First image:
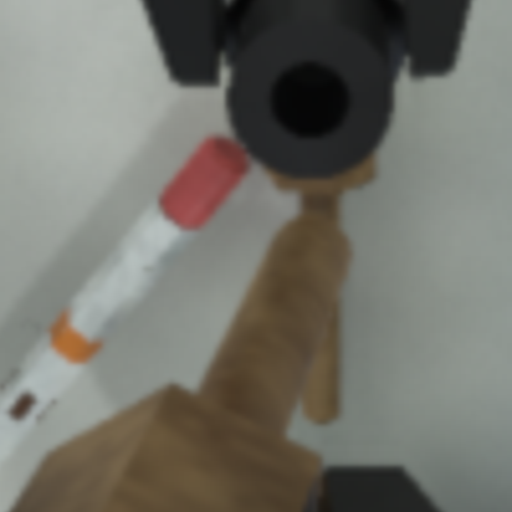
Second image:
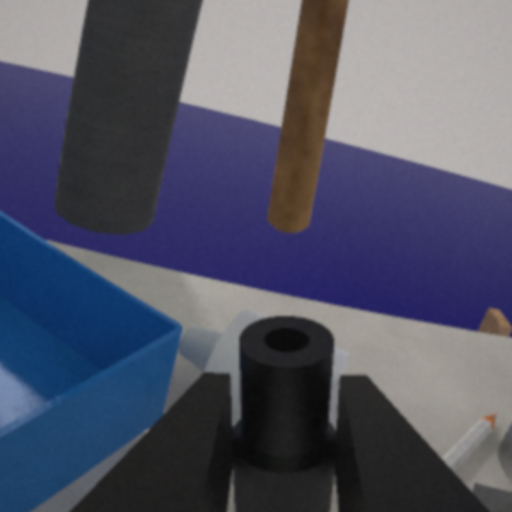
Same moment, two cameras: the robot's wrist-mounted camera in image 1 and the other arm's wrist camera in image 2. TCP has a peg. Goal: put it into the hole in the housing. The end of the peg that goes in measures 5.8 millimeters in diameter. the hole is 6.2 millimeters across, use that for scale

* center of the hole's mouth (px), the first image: [309, 100]
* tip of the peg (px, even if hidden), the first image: [313, 248]
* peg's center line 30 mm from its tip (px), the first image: [226, 445]
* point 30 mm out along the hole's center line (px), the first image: [297, 244]
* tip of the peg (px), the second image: [287, 227]
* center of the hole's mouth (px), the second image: [286, 339]
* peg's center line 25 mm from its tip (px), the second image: [318, 43]
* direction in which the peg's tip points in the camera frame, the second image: [-0.15, 0.93, 0.33]
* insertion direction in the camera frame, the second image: [-0.02, 0.94, 0.33]
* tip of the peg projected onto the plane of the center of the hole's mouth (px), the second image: [285, 314]
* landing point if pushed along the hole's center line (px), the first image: [317, 183]
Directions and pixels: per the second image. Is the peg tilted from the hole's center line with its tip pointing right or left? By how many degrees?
left, 8°
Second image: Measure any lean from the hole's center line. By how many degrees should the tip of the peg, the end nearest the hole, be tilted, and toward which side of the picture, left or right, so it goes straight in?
8° to the right
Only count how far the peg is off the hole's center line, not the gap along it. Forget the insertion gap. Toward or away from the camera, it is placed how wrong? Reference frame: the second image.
Too far away from the camera
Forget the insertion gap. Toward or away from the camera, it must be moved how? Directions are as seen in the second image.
Toward the camera
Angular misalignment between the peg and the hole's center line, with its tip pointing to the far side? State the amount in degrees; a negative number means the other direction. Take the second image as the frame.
0
